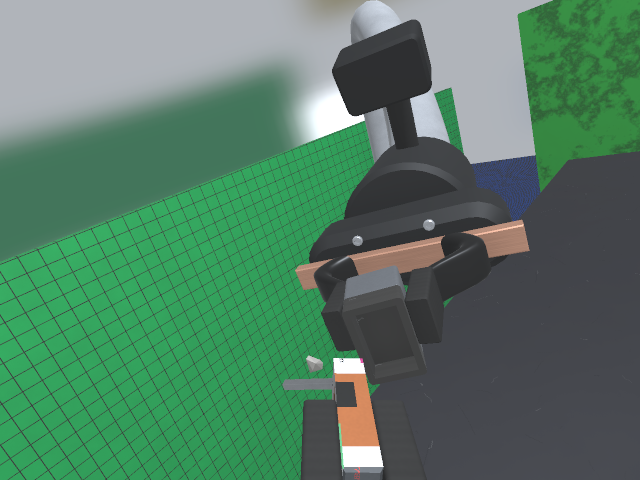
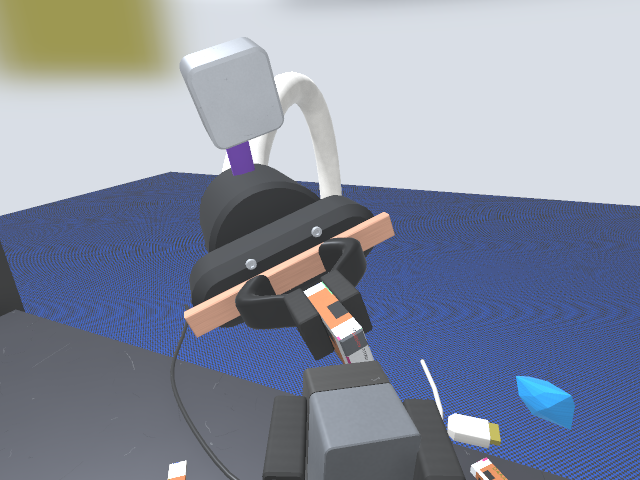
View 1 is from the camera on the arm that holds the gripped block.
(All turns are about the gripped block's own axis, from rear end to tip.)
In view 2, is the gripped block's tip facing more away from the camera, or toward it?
toward
